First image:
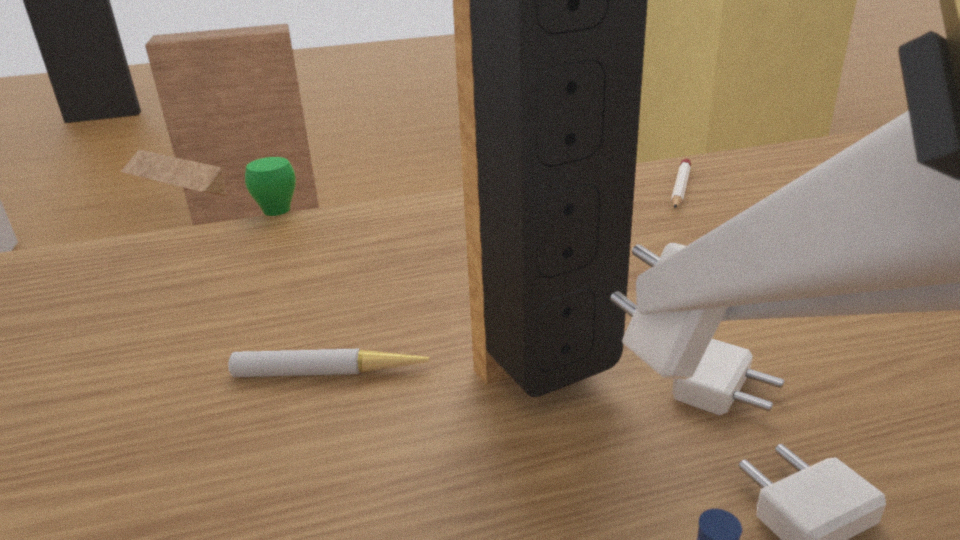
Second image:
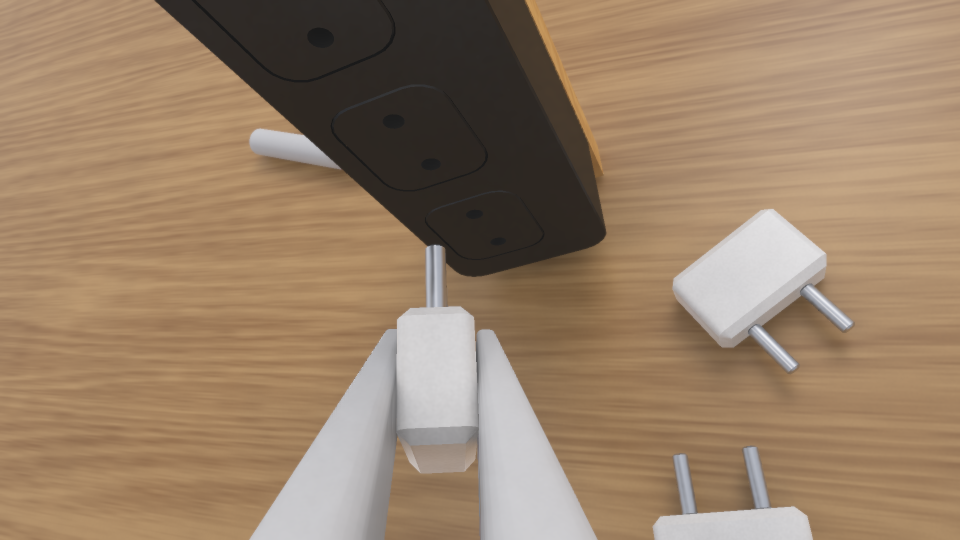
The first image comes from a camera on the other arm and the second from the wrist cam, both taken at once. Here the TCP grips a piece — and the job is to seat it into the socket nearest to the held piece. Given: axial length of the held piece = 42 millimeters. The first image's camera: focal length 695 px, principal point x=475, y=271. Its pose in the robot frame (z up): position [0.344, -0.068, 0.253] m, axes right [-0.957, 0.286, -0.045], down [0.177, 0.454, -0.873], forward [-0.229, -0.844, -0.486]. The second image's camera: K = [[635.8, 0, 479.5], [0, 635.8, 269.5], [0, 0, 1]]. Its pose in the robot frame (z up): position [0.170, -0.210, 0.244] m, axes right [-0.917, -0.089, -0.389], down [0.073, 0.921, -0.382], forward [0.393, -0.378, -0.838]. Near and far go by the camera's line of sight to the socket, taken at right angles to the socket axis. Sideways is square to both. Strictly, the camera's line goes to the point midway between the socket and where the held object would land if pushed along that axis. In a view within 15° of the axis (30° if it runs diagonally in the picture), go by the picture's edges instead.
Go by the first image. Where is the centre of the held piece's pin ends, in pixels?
x=625, y=272
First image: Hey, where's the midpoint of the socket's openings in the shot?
x=568, y=231
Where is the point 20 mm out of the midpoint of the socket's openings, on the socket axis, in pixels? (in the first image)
x=599, y=251
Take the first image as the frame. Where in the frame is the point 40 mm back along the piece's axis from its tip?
x=700, y=327
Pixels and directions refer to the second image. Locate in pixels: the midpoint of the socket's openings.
x=413, y=144
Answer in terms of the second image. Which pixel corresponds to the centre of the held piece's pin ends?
x=436, y=267
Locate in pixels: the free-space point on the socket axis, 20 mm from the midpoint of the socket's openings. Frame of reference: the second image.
x=416, y=213
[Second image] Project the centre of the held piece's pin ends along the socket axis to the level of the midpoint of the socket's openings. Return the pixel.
x=428, y=149
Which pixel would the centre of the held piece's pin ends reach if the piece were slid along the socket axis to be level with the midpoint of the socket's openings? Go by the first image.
x=573, y=238
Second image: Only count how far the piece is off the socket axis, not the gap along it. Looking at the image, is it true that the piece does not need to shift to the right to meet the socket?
Yes
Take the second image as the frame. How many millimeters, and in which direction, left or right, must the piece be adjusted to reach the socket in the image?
4 mm, left
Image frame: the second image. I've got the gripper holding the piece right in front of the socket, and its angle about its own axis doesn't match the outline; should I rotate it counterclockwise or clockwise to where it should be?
Rotate it 25° counterclockwise.
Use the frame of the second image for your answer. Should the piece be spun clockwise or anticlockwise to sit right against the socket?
anticlockwise
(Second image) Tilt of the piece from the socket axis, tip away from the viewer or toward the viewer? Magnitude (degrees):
toward, 1°
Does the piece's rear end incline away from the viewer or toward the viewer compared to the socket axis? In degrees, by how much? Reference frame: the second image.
away, 1°
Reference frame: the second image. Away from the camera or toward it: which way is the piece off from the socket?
away
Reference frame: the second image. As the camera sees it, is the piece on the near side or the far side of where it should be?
the far side
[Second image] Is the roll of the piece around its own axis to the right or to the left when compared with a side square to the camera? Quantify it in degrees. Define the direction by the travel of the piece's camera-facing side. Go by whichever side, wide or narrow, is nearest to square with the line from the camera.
left, 1°
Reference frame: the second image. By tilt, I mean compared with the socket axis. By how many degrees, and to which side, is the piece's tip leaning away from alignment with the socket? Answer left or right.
2 degrees, right
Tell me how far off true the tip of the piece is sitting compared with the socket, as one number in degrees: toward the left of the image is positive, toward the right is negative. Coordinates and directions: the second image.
-2°
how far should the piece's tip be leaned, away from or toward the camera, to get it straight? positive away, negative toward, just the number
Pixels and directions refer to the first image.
-2°
